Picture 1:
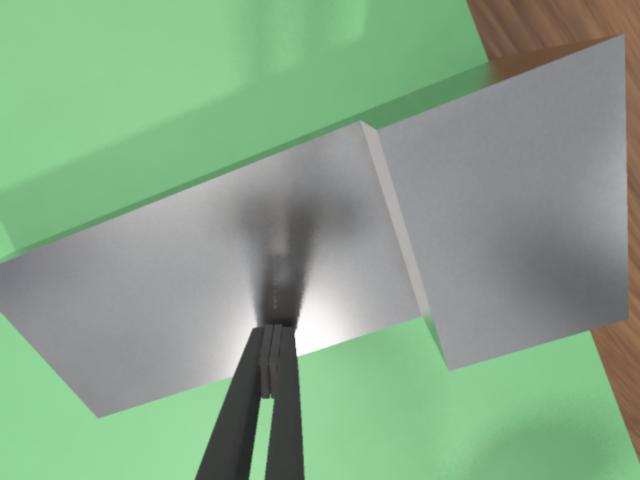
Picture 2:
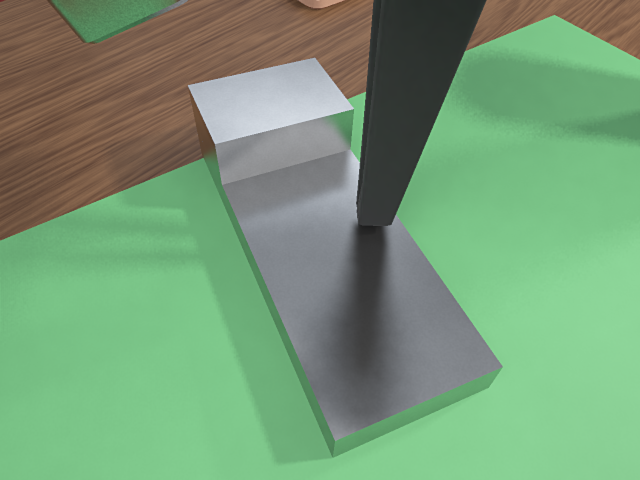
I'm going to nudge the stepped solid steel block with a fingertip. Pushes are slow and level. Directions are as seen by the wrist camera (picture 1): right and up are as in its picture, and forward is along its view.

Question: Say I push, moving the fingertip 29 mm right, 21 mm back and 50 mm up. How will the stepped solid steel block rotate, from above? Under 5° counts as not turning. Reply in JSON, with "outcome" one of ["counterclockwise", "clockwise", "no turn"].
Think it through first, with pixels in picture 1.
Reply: The push goes from (274, 340) to (397, 141).
In picture 1, it goes mostly up.
The center of mass is at (320, 251). Projected to the push's height, it's at (321, 263).
The push's line passes through the center of mass.
Pushing up, through the center of mass, slides it with almost no turn.
Answer: {"outcome": "no turn"}

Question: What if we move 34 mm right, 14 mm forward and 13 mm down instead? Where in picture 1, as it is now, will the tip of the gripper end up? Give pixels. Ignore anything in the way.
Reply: (387, 370)

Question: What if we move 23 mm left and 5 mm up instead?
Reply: (193, 322)
